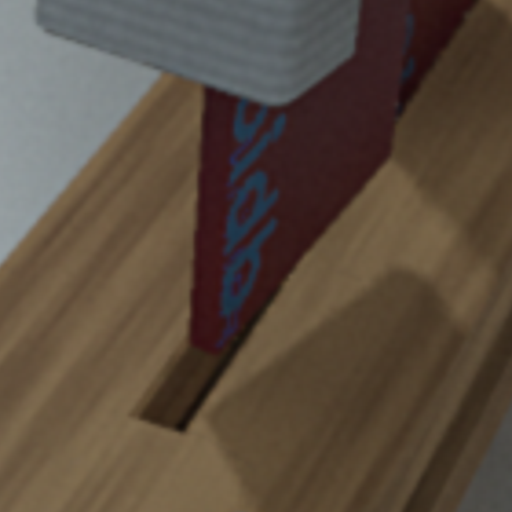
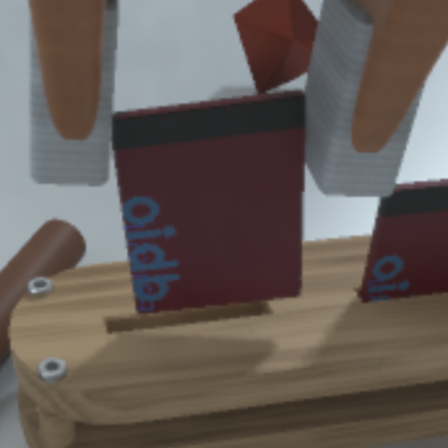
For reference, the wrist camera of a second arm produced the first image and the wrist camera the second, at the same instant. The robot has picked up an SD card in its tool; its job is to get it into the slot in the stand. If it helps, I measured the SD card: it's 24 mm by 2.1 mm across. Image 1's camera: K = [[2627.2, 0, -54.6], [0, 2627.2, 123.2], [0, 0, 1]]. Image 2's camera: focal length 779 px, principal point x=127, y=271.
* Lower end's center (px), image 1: x=293, y=248
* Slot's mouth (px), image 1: x=232, y=317
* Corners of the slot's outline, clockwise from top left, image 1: x=275, y=217, x=318, y=229, x=183, y=429, x=136, y=414
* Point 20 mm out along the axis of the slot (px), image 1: x=259, y=52
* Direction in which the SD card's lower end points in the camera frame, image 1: [0.01, 0.79, 0.61]
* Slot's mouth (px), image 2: x=187, y=315
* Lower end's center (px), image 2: x=217, y=302
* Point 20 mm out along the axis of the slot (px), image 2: x=193, y=202
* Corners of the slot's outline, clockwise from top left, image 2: x=104, y=318, x=263, y=299, x=270, y=312, x=107, y=331
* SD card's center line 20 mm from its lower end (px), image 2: x=210, y=187
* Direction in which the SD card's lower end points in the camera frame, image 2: [0.12, 0.78, 0.61]
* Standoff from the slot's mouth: 4.0 mm
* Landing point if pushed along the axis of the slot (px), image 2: x=216, y=322
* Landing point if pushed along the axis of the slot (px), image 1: x=288, y=298

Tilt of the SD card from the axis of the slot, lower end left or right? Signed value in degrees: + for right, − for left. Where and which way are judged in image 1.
+1

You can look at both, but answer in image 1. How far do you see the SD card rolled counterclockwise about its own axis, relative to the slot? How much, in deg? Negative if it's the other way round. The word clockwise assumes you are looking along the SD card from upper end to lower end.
-8

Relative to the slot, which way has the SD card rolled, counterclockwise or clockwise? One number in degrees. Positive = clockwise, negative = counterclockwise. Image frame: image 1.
+8

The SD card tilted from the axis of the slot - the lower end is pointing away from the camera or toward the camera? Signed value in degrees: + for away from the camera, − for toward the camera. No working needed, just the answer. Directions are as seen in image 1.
+6

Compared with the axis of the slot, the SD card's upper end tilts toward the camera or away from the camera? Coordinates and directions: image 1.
Toward

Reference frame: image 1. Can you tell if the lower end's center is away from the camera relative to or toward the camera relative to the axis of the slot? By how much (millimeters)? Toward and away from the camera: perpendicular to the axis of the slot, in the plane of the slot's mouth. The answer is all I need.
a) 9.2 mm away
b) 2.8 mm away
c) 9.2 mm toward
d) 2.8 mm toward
b

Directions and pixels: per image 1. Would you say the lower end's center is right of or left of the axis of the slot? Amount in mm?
3.5 mm right

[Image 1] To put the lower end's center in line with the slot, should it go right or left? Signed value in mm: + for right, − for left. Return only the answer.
-3.5

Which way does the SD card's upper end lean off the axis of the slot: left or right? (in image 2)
Left

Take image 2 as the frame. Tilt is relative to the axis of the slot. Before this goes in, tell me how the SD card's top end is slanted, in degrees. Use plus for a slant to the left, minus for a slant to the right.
+6°

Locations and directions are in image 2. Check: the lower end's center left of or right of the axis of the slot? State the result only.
Right

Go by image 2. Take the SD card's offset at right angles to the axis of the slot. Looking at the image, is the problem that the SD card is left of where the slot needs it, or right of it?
It's right of it.
